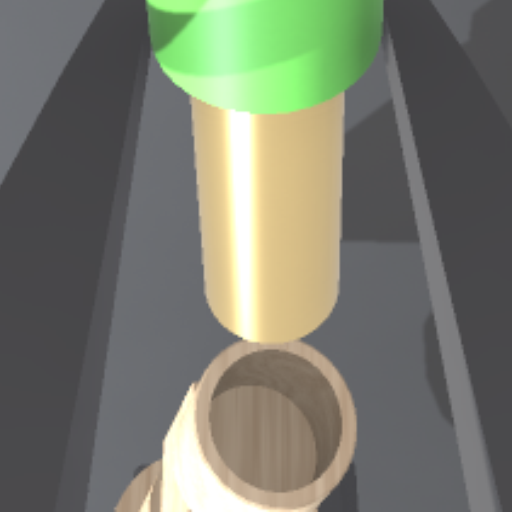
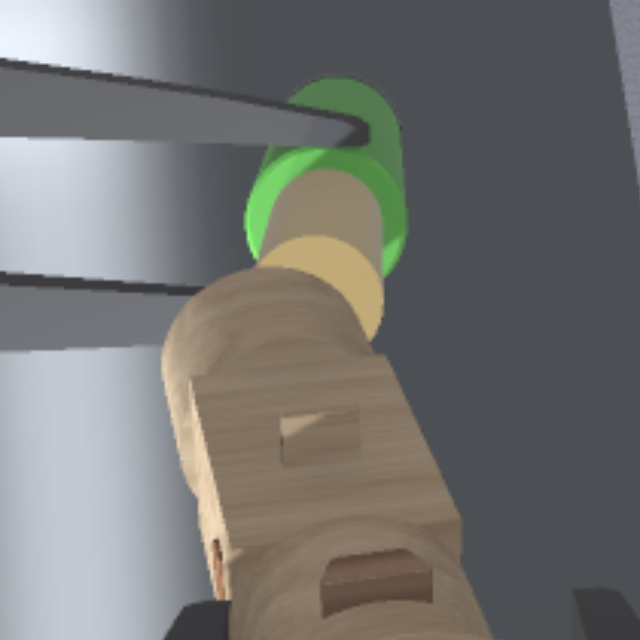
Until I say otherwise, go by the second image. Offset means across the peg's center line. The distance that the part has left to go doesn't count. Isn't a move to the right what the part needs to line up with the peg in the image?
Yes

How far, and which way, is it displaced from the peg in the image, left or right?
4 mm left

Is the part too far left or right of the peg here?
left

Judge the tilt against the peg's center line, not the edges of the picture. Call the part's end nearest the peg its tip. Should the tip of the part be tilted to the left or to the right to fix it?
The tip should be tilted to the right.

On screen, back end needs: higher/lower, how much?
Higher, 12°

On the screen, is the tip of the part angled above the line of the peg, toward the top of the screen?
Yes

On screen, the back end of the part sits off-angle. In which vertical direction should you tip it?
Up
